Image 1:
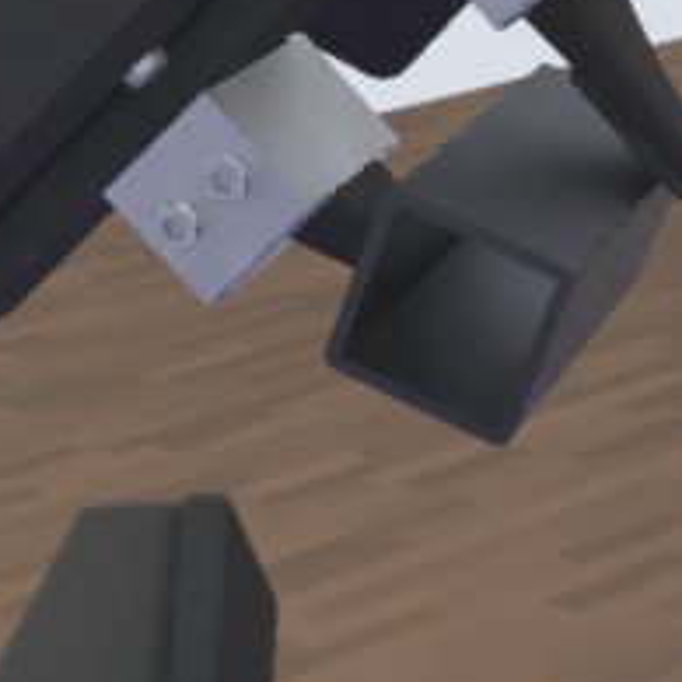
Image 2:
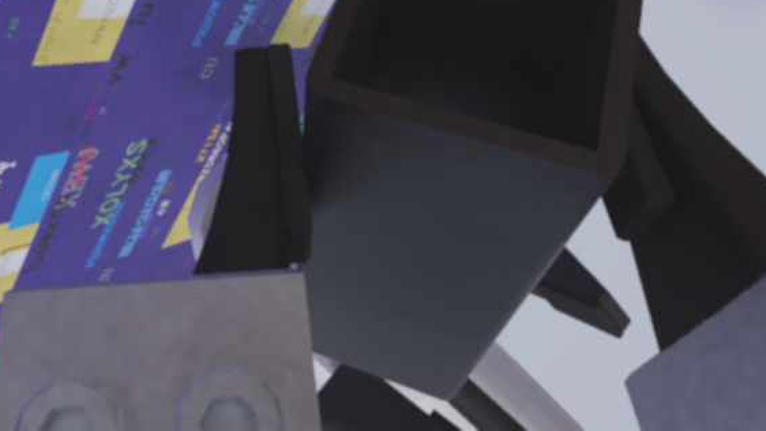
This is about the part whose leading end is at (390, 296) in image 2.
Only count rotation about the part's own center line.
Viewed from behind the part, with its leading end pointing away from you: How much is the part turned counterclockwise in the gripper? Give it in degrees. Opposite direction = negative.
-24

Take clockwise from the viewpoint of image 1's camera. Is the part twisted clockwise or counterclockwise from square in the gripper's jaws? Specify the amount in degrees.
24° counterclockwise

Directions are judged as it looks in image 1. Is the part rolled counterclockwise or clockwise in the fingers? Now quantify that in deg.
24° counterclockwise

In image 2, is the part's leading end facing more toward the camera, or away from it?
Away

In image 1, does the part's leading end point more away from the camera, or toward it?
Toward
